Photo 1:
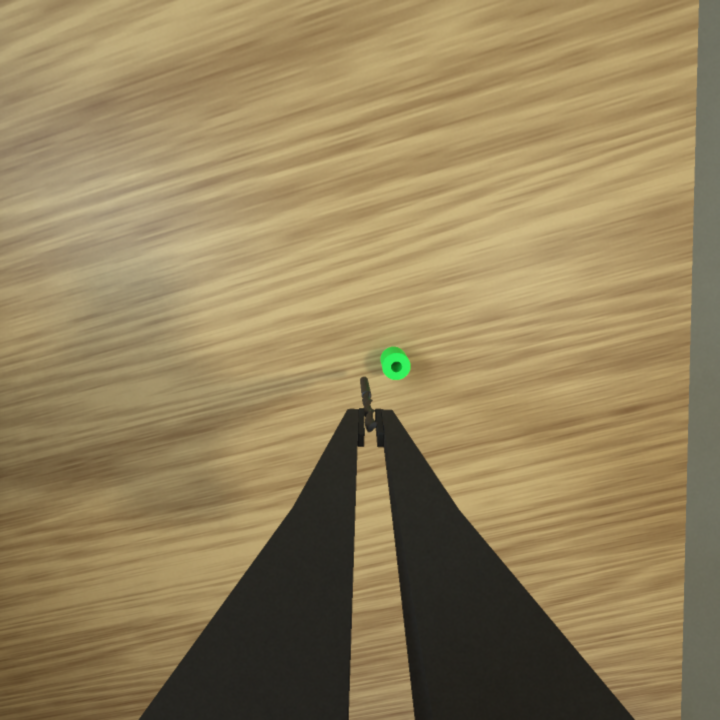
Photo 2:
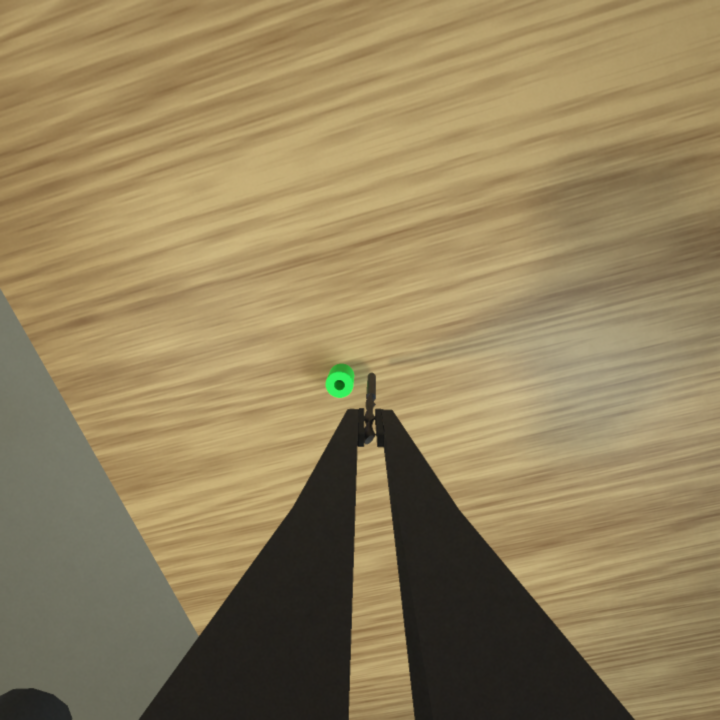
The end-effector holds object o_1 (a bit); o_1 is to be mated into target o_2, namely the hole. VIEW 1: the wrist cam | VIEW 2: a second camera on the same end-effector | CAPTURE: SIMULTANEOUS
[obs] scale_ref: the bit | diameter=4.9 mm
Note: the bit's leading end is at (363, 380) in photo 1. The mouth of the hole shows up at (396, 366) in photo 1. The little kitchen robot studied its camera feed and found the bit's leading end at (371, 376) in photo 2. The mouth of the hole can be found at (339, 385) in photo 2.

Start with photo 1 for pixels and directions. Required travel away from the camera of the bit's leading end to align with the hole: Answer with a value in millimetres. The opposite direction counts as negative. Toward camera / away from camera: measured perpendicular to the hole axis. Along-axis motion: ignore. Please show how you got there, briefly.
Photo 1: leading end at (363, 380), hole at (396, 366)
Photo 2: leading end at (371, 376), hole at (339, 385)
Let g be the gap along the axis, d the offset away from photo 1's camera, and s the offset to the right in photo 1
s ≈ -20.5 mm
In photo 1 it looks 0.1 mm out along the axis: 0.3 g + 0.93 d + 0.19 s = 0.1
In photo 2 it looks -9.4 mm out along the axis: 0.35 g - 0.85 d + 0.4 s = -9.4
Solving: g = 3.9 mm, d = 3.0 mm
Answer: -3.0
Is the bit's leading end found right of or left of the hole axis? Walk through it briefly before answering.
Leading end at (363, 380), hole at (396, 366)
Gap along the axis ≈ 3.9 mm
Pushed straight in, it lands at (363, 378)
Its miss has a component of 34.2 px left
Scale that way ≈ 1.66 px/mm
Offset = 34.2 / 1.66 = 20.6 mm
Answer: left
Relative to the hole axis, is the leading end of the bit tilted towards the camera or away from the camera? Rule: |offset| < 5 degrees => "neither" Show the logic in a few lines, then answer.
Leading end at (363, 380)
50 mm back along its center line: (369, 412)
If it were straight, that would be at (364, 419)
The difference has a component of 5.5 px towards the camera
At about 2.21 px/mm, that's 5.5 / 2.21 = 2.5 mm
Its tail end leans asin(2.5 / 50) = 3° that way, so its leading end points away from the camera
Answer: neither
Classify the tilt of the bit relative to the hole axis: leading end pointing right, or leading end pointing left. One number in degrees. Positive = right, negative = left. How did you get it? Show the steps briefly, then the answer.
Leading end at (363, 380)
50 mm back along its center line: (369, 412)
If it were straight, that would be at (364, 419)
The difference has a component of 6.5 px right
At about 2.4 px/mm, that's 6.5 / 2.4 = 2.7 mm
Its tail end leans asin(2.7 / 50) = 3° that way, so its leading end points left
Answer: -3
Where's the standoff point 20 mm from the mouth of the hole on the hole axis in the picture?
(400, 377)
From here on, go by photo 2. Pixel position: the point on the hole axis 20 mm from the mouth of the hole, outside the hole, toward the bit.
(336, 397)
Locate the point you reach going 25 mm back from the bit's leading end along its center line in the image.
(371, 394)
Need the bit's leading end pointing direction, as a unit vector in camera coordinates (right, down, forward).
[0.04, -0.30, 0.95]
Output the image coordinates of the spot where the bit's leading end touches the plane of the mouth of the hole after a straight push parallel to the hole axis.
(371, 374)
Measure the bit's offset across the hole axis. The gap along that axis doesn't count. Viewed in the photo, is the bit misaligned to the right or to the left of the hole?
Right
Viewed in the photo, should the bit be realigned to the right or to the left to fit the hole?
Left
